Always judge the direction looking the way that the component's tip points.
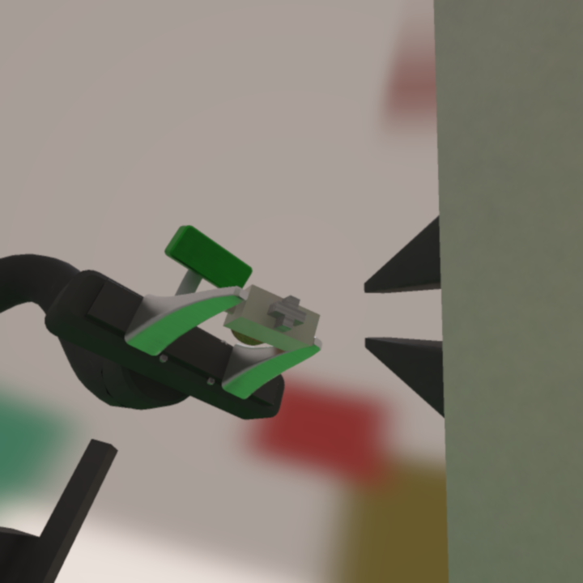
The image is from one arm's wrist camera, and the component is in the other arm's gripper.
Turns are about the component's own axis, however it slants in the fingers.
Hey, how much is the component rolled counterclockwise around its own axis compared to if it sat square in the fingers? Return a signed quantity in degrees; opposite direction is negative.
-5
